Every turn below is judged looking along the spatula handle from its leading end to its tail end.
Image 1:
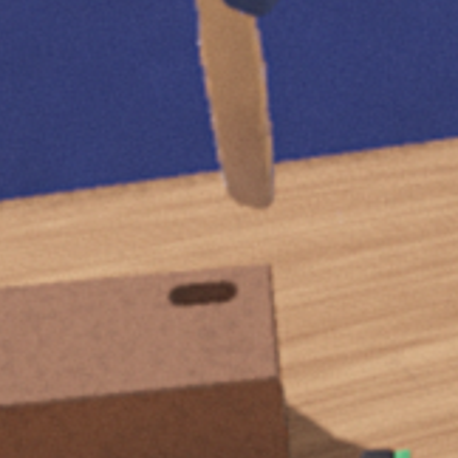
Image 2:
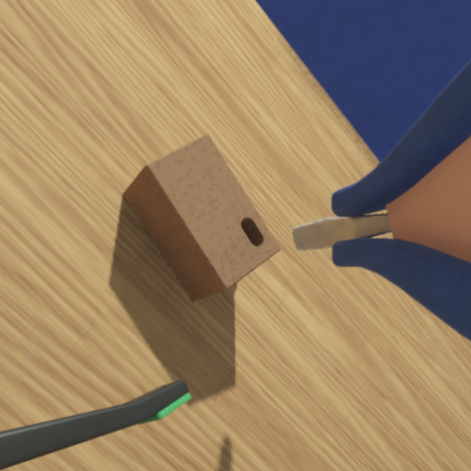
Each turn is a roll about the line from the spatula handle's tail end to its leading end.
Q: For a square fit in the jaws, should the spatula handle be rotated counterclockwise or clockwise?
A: counterclockwise

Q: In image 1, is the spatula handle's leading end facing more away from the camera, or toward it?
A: away
